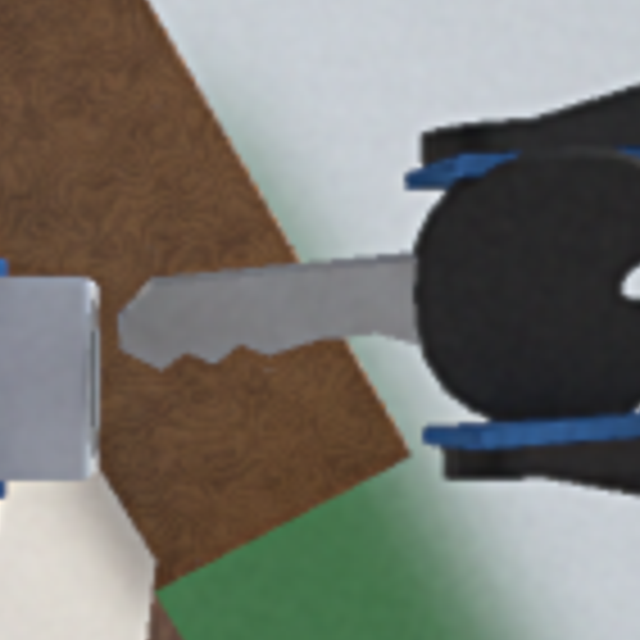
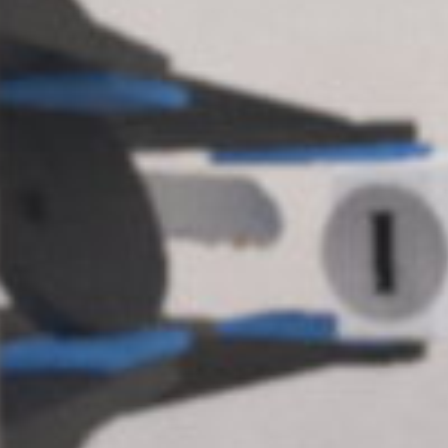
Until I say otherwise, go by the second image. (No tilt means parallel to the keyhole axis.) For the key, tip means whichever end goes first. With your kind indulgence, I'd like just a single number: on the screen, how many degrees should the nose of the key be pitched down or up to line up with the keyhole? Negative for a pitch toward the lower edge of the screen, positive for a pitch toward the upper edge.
+5°

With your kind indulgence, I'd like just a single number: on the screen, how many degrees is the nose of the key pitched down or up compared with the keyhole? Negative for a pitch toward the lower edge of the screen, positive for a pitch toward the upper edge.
-5°

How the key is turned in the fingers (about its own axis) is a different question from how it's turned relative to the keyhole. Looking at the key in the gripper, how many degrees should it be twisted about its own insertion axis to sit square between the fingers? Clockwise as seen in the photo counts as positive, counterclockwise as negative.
23°

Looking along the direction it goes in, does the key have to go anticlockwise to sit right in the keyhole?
No

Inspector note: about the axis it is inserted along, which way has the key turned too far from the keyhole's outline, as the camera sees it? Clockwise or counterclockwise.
counterclockwise

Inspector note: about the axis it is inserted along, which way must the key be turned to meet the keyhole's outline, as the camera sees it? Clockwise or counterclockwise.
clockwise

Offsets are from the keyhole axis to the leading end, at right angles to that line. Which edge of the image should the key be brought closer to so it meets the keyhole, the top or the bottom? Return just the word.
bottom

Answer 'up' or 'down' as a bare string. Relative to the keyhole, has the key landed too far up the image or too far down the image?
up

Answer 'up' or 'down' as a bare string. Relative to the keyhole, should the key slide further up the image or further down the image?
down

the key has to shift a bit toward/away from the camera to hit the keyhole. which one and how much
toward, 9.7 mm
